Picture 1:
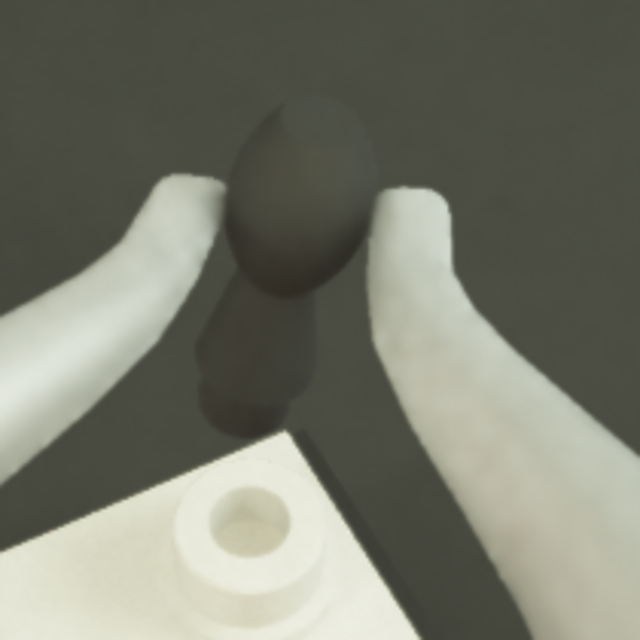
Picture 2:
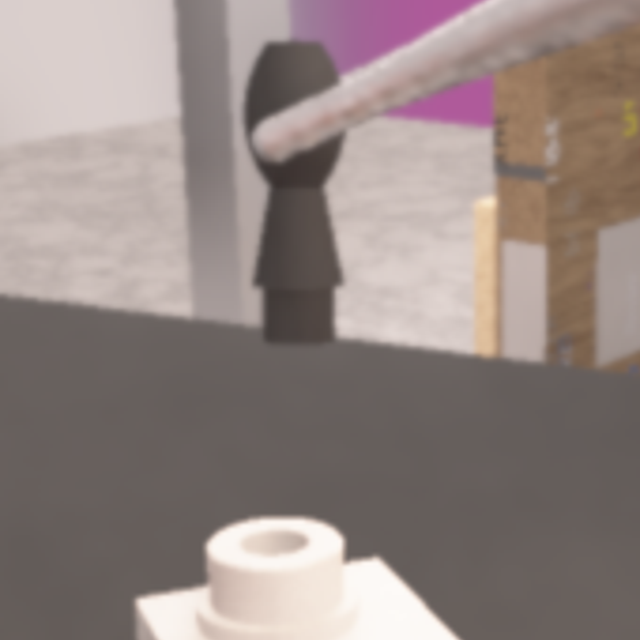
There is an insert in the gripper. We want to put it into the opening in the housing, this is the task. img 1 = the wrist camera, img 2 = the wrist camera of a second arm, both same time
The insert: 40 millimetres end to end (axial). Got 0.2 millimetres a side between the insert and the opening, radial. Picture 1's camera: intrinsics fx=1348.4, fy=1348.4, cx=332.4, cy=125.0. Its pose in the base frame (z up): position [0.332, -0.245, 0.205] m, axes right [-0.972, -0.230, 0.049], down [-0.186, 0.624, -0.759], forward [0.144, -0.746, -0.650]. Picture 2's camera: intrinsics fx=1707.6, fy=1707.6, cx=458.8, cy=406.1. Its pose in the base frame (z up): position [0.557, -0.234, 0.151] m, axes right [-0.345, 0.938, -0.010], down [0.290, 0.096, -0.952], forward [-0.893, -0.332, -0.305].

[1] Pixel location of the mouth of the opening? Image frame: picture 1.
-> (249, 521)
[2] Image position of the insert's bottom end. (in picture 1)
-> (242, 402)
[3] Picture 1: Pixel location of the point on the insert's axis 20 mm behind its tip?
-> (278, 273)
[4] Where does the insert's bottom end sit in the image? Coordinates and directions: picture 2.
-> (299, 341)
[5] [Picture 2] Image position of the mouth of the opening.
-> (274, 542)
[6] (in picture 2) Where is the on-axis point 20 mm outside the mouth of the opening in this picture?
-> (268, 407)
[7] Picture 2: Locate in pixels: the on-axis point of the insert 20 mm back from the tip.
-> (296, 192)
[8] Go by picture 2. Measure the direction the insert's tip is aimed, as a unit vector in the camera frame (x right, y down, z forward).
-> [0.01, 0.99, 0.14]
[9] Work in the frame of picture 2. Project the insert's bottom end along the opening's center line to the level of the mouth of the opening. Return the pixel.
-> (307, 546)
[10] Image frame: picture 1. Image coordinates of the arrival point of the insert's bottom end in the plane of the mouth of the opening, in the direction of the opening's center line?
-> (241, 556)
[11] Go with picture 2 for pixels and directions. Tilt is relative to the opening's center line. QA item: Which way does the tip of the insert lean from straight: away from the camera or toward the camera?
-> The tip leans 10° toward the camera.
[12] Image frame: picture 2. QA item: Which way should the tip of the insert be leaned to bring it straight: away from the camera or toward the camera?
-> The tip should be leaned 10° away from the camera.
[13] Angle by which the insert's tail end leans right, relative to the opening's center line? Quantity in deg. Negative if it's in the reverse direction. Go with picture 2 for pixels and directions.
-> 1
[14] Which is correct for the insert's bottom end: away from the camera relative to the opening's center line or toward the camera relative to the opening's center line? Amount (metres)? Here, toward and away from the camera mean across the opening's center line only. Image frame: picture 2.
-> 0.0019 m toward
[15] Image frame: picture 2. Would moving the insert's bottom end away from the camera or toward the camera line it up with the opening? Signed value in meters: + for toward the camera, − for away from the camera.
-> -0.0019
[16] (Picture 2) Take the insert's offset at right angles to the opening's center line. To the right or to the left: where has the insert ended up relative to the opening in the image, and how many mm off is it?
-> To the right, 4.6 mm
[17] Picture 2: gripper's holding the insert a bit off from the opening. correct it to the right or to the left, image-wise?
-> to the left
